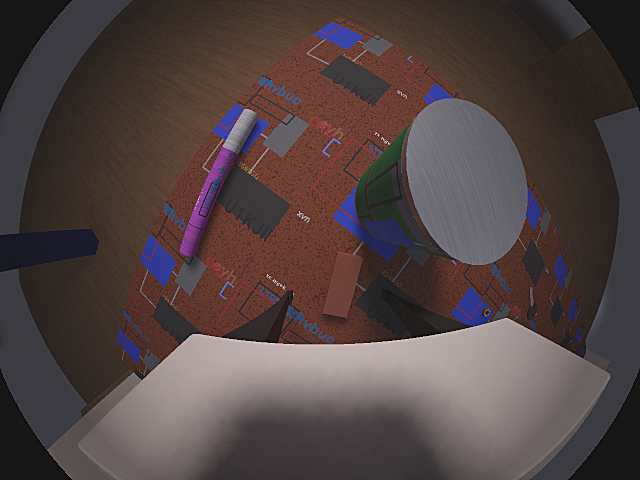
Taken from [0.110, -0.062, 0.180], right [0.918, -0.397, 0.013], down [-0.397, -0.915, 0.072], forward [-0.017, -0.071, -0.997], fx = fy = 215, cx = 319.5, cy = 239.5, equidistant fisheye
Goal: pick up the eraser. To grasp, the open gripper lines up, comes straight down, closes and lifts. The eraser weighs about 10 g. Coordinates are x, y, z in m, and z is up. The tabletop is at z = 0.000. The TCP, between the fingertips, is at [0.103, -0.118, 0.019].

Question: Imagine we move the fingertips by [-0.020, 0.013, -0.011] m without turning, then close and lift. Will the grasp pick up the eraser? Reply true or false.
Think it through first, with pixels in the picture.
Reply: Open fingertips: [266, 285] and [350, 286]
Their height above the table: 0.007 m
Way in: a finger hits the eraser at [352, 283].
Answer: false
